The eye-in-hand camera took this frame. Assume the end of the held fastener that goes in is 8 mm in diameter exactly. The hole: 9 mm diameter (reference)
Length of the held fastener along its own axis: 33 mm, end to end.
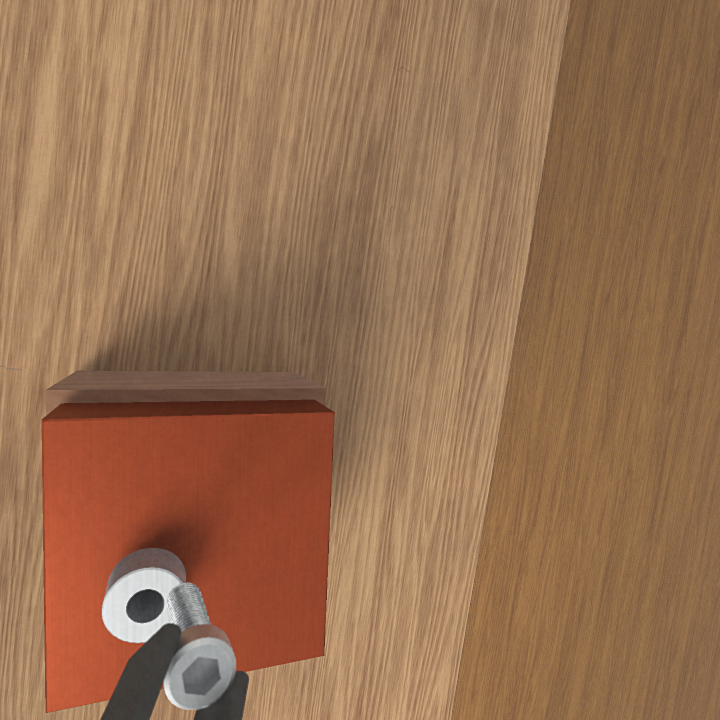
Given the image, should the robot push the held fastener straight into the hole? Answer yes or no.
No. Tilt the held fastener's rear end 4° left and 7° away from the camera, pivoting on its tip. Move the held fastener 8.7 mm left and 6.2 mm away from the camera. Then guide it straight in.
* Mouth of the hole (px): (145, 606)
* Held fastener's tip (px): (183, 598)
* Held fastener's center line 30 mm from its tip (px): (199, 667)
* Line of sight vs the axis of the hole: 31°
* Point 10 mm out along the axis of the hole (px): (143, 630)
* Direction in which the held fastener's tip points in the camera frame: [-0.41, 0.02, 0.91]
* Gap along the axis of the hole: 9.3 mm
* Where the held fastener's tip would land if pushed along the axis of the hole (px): (183, 578)
